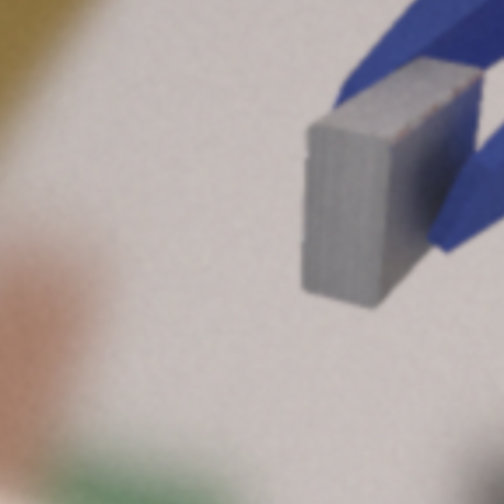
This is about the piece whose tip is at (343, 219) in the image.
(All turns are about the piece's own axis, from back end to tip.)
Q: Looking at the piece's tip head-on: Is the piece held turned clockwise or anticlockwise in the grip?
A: anticlockwise

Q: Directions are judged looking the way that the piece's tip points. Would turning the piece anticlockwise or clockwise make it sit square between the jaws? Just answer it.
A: anticlockwise
